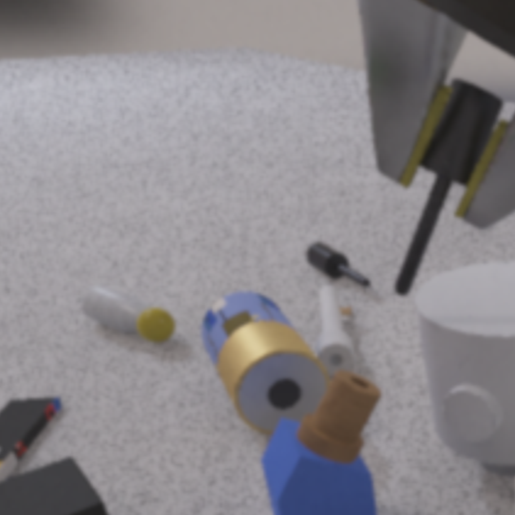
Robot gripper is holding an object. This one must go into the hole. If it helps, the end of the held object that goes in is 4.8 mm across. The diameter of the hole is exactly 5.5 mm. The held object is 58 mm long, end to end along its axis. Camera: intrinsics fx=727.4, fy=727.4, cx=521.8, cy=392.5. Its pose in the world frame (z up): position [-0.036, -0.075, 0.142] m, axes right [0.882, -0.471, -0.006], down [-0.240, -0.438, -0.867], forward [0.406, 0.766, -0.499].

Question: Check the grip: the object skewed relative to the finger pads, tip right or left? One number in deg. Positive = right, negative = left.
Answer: 6
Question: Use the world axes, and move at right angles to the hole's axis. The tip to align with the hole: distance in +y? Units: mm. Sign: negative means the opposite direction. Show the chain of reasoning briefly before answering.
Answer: Move right ≈ 1.2 mm, along [0.74, -0.45, -0.50]
Move away from the camera ≈ -9.9 mm, along [0.37, 0.89, -0.25]
y: 1.2 × -0.45 + -9.9 × 0.89 = -9.4 mm
Answer: -9.4
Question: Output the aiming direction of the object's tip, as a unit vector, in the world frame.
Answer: [-0.47, -0.03, -0.88]
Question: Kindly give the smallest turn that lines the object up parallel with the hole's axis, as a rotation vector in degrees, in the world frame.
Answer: [2, 6, -1]
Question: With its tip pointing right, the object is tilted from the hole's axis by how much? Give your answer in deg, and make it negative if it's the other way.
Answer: 6
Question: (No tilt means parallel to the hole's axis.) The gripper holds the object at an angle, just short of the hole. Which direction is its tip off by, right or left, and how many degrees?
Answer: Right, 6 degrees
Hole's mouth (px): [359, 382]
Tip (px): [399, 295]
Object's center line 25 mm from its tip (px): [432, 209]
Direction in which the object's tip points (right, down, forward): [-0.39, 0.89, 0.22]
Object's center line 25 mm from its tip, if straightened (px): [441, 214]
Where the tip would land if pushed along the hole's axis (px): [360, 371]
